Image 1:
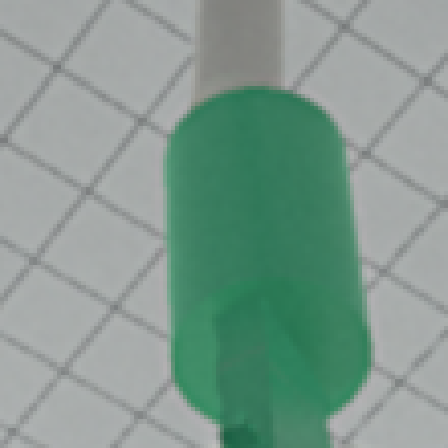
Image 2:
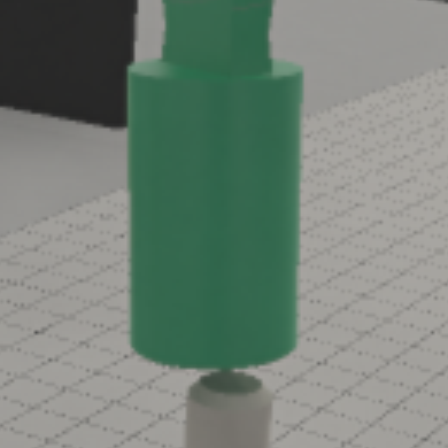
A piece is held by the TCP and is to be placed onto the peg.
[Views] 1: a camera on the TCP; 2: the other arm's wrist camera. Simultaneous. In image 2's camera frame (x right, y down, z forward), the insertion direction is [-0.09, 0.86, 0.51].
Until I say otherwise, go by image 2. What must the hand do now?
Tilt the piece's back end 4° to the right and 4° toward the viewer, pivoting on its leading end. Shift the piece 2 mm to the right and 2 mm toward the viewer. Then guide it straight on.
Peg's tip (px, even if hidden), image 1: (236, 120)
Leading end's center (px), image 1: (255, 162)
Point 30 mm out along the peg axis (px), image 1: (230, 341)
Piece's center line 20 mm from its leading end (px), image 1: (268, 324)
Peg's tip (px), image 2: (231, 382)
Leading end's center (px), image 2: (213, 345)
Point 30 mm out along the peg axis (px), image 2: (259, 32)
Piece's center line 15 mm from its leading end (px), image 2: (214, 172)
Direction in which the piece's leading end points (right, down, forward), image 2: [-0.02, 0.89, 0.45]
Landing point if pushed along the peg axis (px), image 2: (211, 372)
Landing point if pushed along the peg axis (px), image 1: (255, 146)
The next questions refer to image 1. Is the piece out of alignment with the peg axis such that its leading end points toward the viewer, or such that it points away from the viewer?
Toward
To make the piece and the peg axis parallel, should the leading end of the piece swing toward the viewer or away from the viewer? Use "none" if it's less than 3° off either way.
Away
